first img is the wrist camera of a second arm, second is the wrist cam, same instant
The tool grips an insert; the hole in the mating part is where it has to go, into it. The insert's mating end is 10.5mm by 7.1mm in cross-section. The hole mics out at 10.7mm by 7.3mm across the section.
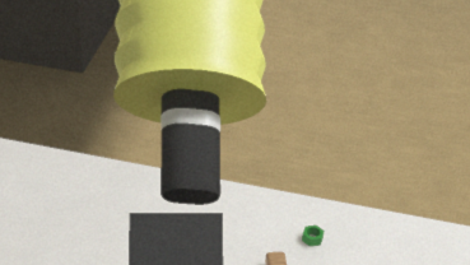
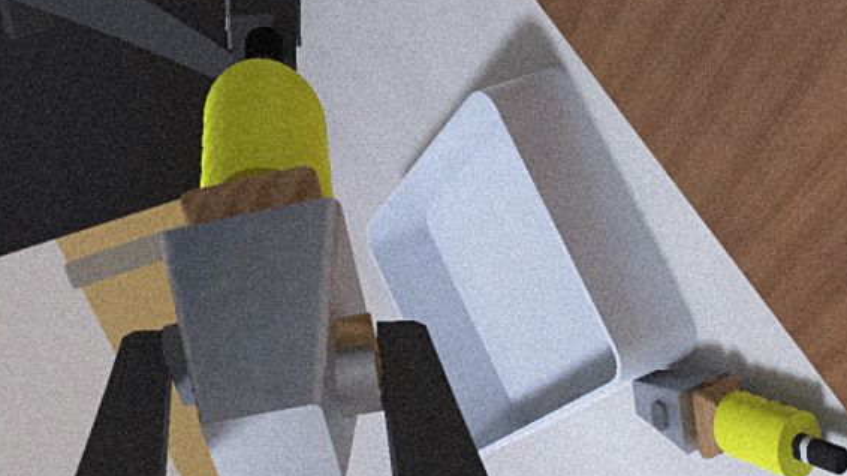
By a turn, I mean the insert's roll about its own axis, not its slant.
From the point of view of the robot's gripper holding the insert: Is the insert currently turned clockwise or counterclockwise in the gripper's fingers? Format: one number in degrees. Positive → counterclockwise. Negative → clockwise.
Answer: 11.4

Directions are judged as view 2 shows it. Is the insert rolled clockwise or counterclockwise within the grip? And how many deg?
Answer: counterclockwise, 11.4°
